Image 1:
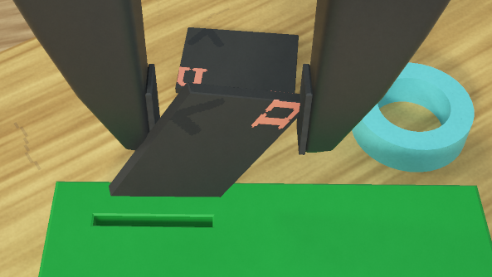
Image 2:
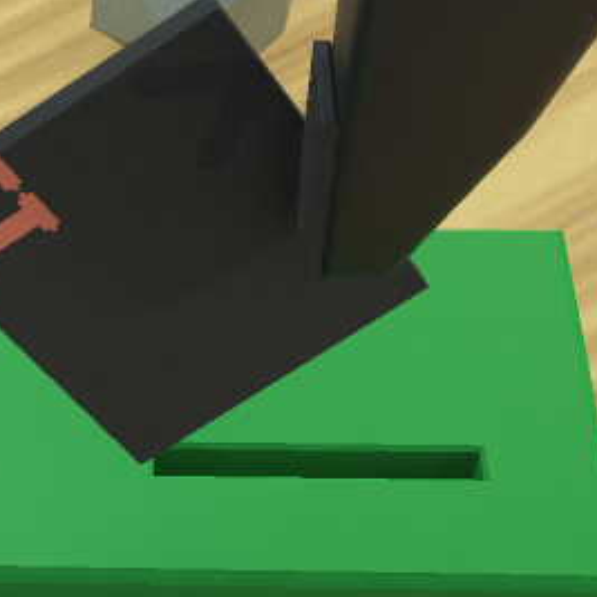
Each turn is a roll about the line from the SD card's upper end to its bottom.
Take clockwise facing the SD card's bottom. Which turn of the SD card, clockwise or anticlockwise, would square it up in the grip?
anticlockwise
